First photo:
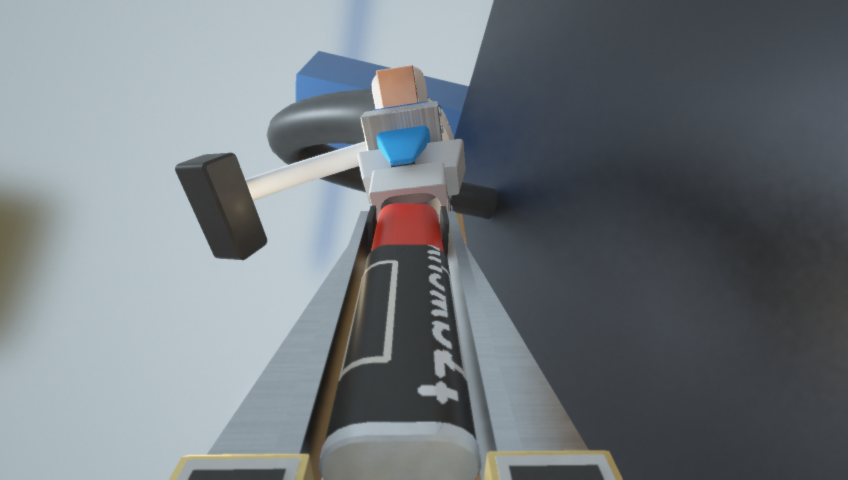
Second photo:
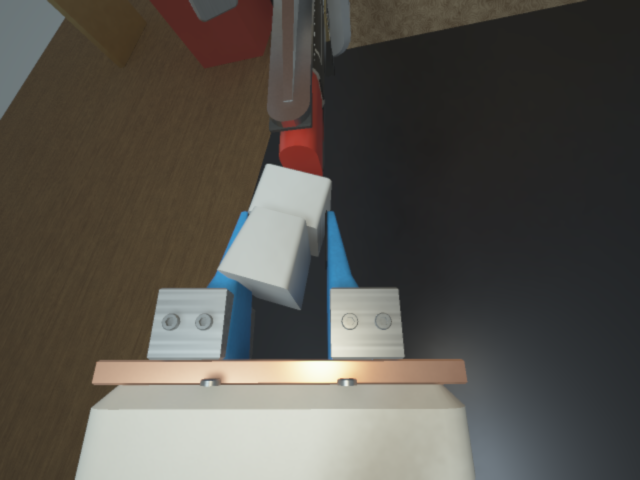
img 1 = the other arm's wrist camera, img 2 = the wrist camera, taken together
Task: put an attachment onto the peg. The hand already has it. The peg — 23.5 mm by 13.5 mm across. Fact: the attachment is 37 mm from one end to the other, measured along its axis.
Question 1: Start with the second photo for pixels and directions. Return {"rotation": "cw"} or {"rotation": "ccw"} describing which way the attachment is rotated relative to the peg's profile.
{"rotation": "cw"}
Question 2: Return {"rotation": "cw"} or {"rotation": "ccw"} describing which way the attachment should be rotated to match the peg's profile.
{"rotation": "ccw"}
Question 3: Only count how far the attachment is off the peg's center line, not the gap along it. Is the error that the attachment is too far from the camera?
Yes
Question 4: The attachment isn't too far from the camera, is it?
Yes, it is.
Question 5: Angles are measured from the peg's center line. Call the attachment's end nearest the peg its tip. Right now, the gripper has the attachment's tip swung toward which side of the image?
Right
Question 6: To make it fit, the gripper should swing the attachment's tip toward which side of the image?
Left
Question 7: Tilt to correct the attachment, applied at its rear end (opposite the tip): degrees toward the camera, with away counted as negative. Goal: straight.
4°
